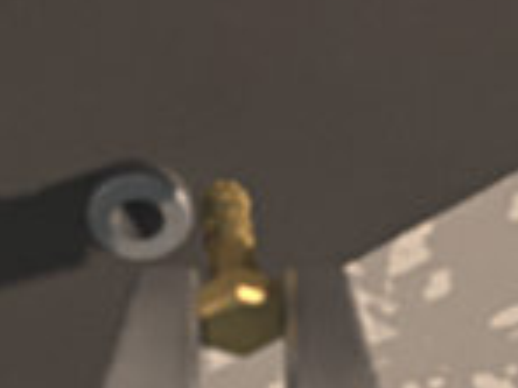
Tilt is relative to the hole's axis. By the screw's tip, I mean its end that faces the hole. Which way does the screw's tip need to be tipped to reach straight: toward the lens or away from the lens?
Away from the lens, by 2.9°.

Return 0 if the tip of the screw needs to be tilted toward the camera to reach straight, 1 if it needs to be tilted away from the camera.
1

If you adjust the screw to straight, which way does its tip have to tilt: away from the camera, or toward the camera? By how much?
Away from the camera, 2.9 degrees

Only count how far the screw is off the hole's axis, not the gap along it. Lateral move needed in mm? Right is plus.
-8.8 mm

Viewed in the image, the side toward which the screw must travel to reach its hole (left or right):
Left

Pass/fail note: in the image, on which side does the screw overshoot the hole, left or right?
Right

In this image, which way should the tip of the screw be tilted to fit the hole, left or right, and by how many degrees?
Right, 4.2 degrees

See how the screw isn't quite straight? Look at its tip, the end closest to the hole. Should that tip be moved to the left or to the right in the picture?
Right

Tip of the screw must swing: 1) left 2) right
2

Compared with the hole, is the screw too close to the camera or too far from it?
Too close

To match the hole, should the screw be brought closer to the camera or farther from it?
Farther
